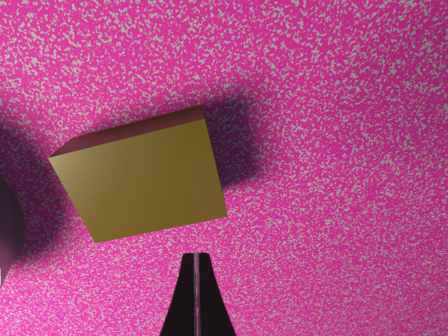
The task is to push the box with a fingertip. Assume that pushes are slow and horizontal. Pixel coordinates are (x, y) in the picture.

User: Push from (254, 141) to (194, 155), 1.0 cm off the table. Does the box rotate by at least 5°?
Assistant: No.
